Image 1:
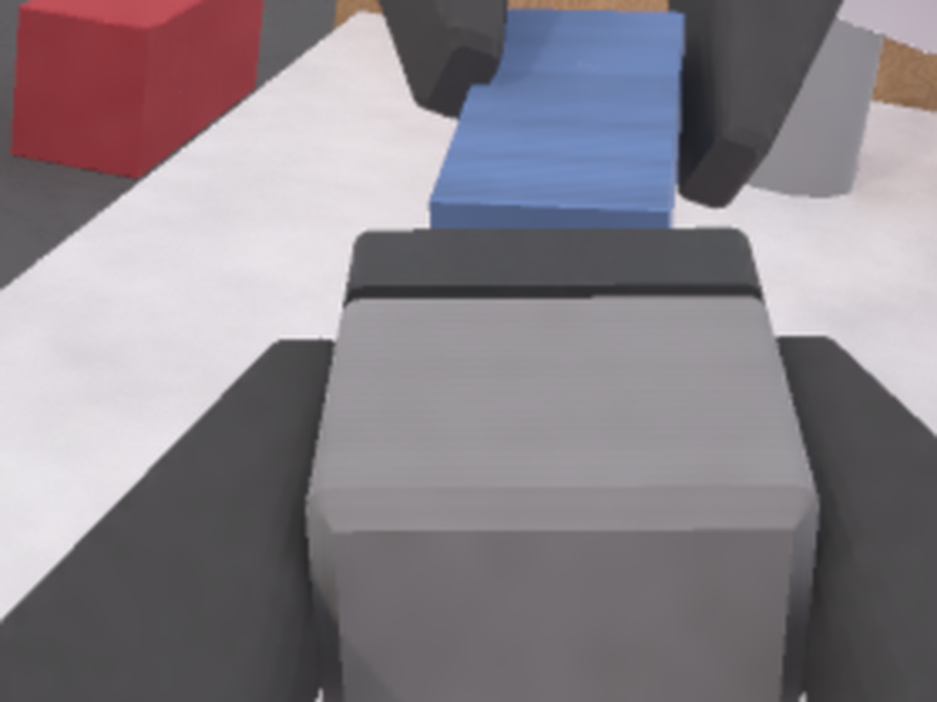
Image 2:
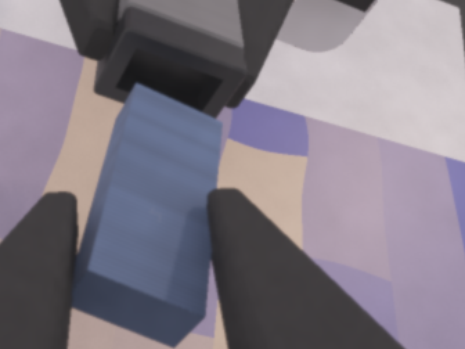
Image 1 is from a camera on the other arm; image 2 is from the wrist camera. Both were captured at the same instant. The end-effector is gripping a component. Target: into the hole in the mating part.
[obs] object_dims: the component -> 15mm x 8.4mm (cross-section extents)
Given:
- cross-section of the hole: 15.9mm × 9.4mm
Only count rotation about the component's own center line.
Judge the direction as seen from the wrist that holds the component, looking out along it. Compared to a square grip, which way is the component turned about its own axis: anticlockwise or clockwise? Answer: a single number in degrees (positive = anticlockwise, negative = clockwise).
-24
